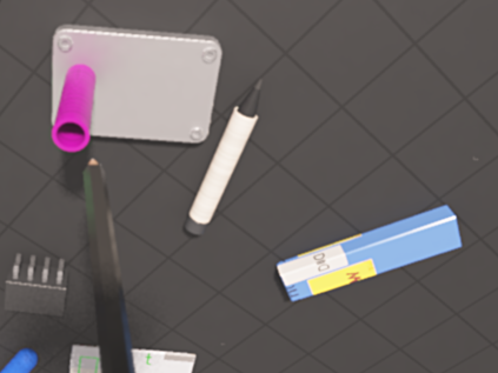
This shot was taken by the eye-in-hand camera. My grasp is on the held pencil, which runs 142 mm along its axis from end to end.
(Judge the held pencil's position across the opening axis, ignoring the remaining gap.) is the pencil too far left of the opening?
no

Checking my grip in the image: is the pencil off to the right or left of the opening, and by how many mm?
Right, 9.2 mm

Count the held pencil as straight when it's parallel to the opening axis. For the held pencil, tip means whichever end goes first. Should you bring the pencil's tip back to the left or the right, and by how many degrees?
The right, 6°

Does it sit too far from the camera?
Yes.

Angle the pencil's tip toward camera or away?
toward
